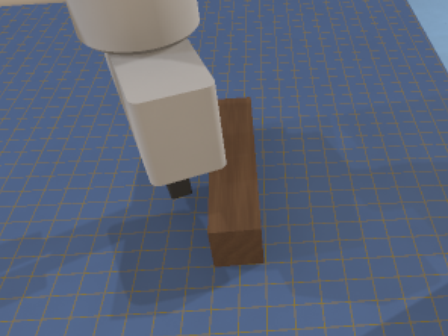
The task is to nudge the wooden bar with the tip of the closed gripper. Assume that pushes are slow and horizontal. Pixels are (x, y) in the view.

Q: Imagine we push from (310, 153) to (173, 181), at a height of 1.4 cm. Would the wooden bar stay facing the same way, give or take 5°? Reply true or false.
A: false
